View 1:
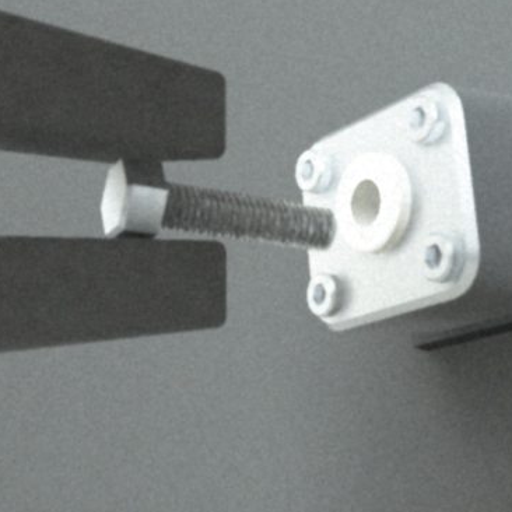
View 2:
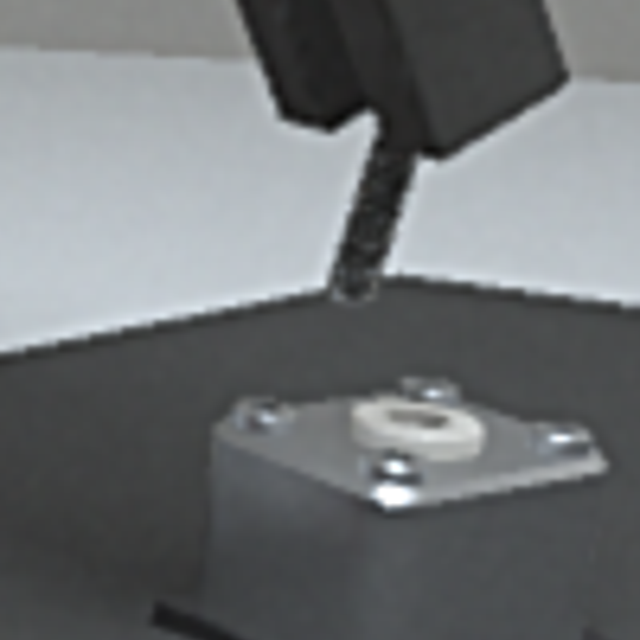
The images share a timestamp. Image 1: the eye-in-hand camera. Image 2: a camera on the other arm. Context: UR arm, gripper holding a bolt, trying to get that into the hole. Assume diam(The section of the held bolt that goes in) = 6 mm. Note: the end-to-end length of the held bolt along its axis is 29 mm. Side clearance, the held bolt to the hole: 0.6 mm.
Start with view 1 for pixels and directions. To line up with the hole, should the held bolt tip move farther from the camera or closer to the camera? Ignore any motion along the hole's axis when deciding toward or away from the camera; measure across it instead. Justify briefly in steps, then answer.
View 1: tip at (327, 230), hole at (365, 203)
View 2: tip at (348, 298), hole at (417, 418)
Let g be the gap along the axis, d the offset away from view 1's camera, and s the offset downward in view 1
s ≈ 4.2 mm
In view 1 it looks 4.7 mm out along the axis: 0.78 g + 0.62 d - 0.01 s = 4.7
In view 2 it looks -8.8 mm across the axis (right is positive): 0.85 d - 0.52 s = -8.8
Solving: g = 12.3 mm, d = -7.8 mm
So: Farther
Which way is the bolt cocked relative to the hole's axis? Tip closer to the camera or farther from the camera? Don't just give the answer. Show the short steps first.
If it were straight, the bolt would be seen about 53° from end-on
It's seen about 63° from end-on
Its rear end leans 63 - 53 = 10° farther from the camera, so its tip points closer to the camera
So: Closer
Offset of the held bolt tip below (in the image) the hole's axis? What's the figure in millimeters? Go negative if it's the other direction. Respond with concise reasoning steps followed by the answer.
Tip at (327, 230), hole at (365, 203)
Gap along the axis ≈ 12.3 mm
Pushed straight in, it lands at (398, 236)
Its miss has a component of 29.9 px down in the image
Scale that way ≈ 7.14 px/mm
Offset = 29.9 / 7.14 = 4.2 mm
So: +4.2
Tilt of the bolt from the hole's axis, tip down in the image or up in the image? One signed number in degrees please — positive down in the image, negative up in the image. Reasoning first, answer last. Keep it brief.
Tip at (327, 230)
20 mm back along its center line: (184, 208)
If it were straight, that would be at (195, 220)
The difference has a component of 10.8 px up in the image
At about 8.19 px/mm, that's 10.8 / 8.19 = 1.3 mm
Its rear end leans asin(1.3 / 20) = 4° that way, so its tip points down in the image
So: +4
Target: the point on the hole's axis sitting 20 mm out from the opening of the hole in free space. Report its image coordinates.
(248, 191)
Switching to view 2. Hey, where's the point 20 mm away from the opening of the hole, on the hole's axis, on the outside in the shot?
(439, 237)
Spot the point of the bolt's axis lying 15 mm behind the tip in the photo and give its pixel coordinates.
(390, 166)
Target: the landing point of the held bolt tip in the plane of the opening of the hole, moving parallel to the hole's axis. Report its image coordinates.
(335, 408)
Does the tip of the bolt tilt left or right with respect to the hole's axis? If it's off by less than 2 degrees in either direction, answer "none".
Left
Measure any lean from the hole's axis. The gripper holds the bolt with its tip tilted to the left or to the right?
The tip is tilted to the left.
